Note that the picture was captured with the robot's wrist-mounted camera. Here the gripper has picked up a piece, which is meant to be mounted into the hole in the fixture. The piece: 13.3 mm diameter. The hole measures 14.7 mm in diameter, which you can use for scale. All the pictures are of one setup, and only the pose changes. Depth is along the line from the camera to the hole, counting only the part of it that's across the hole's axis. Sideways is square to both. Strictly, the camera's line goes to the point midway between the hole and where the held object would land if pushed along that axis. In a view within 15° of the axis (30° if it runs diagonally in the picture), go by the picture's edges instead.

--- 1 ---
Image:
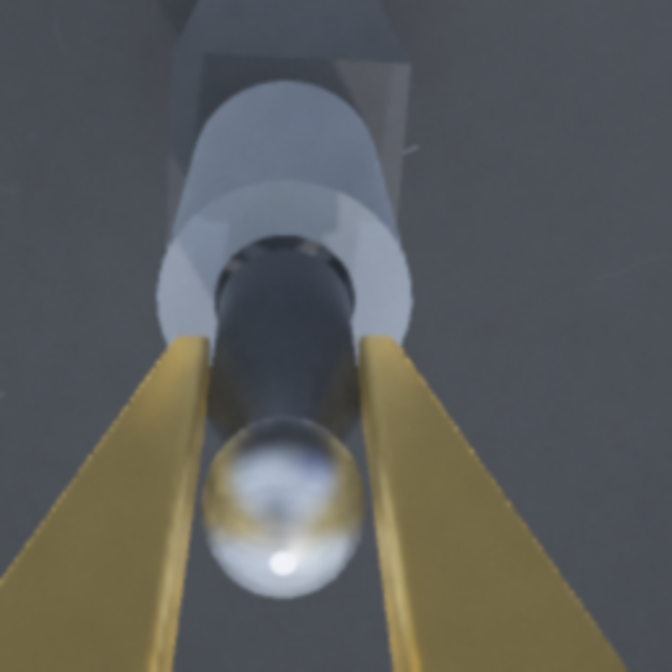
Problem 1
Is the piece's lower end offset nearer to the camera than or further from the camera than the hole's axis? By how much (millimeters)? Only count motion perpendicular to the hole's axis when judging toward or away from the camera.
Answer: 0.0 mm

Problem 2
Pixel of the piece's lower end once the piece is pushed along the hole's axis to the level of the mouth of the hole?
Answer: x=284, y=301

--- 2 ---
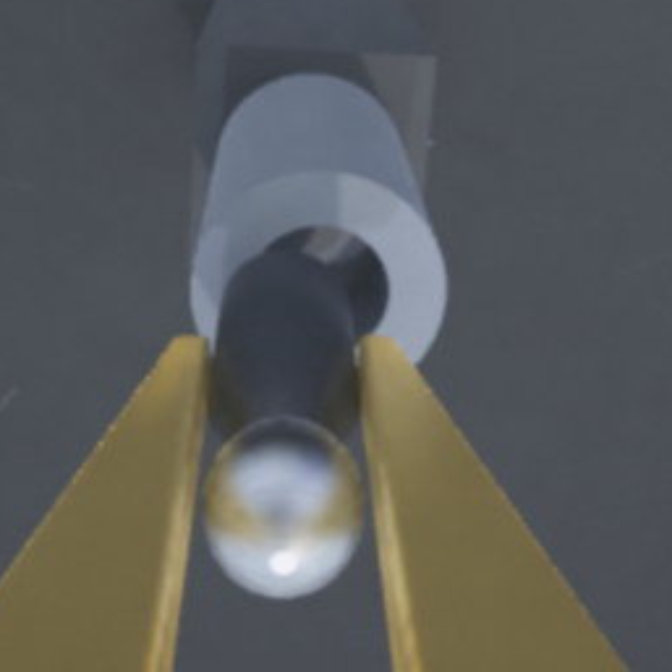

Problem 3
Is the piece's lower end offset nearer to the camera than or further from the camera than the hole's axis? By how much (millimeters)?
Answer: Further, 1.1 mm

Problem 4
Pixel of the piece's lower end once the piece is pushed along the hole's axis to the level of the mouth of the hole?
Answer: x=284, y=303

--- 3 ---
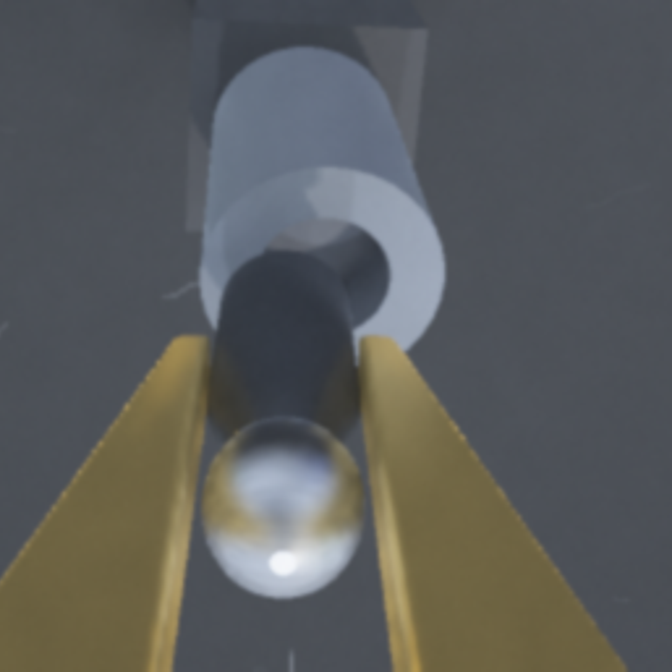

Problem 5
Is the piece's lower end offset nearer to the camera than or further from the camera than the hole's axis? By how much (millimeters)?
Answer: Nearer, 0.4 mm

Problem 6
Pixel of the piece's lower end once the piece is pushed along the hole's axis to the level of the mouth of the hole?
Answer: x=282, y=279

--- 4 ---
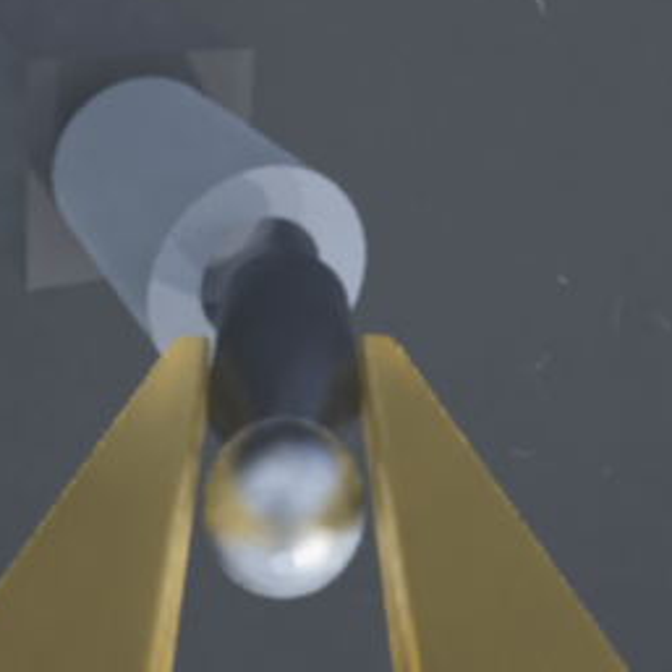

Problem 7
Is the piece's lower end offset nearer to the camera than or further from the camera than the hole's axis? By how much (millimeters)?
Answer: Nearer, 1.6 mm

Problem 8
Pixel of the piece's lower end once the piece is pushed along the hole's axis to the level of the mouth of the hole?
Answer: x=250, y=275

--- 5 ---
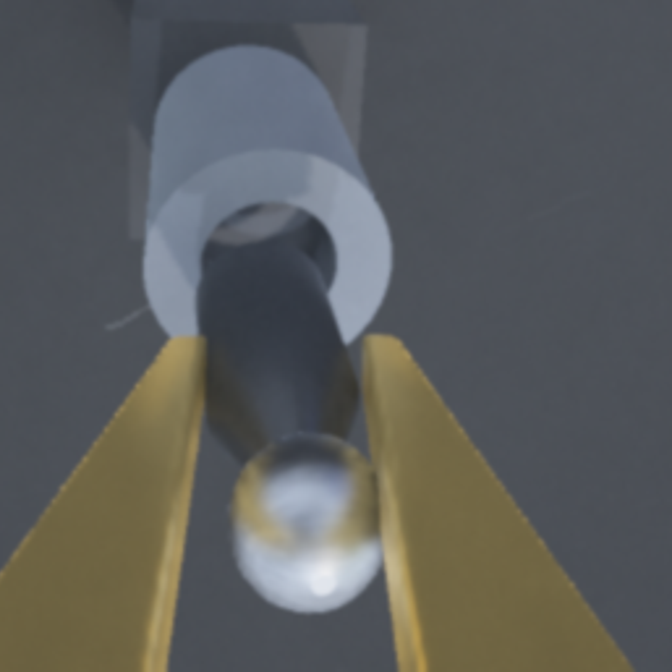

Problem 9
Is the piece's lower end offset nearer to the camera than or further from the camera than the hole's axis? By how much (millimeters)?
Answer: Further, 0.8 mm

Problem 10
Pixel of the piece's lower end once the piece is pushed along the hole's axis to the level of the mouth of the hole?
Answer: x=256, y=274

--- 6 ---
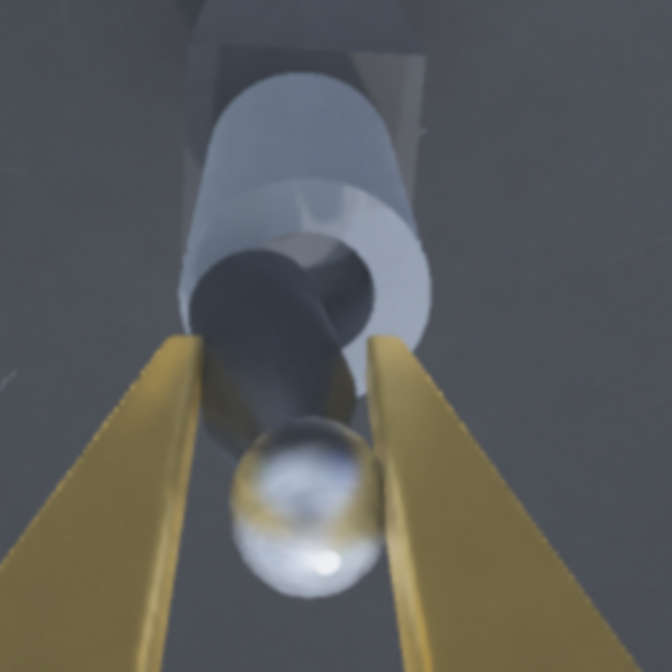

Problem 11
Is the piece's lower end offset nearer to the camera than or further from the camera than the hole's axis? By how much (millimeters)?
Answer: Nearer, 0.2 mm

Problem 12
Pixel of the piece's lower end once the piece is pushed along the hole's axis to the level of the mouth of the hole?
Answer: x=253, y=294

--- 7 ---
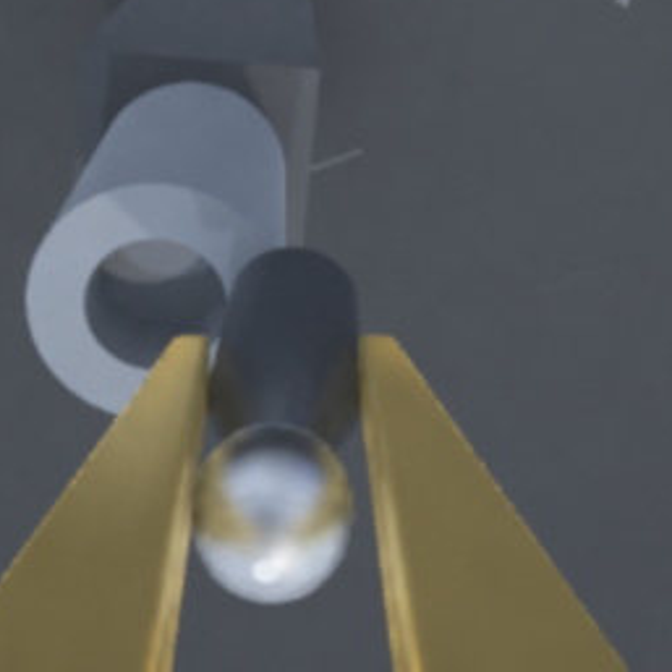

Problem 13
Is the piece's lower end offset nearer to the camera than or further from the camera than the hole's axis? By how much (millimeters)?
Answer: Nearer, 2.2 mm

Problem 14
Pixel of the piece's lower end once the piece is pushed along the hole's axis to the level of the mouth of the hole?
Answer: x=293, y=301

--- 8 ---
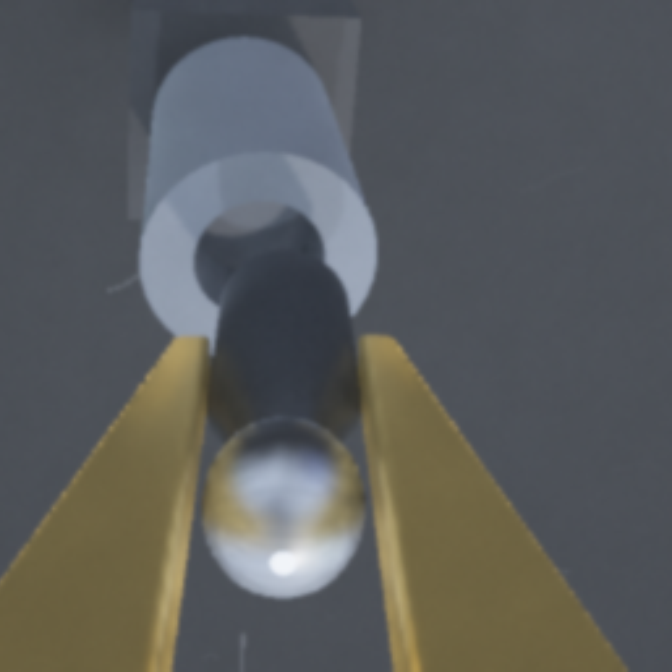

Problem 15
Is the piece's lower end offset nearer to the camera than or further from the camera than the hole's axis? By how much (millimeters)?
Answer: Further, 0.3 mm

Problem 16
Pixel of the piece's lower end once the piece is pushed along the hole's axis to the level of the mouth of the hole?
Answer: x=277, y=260
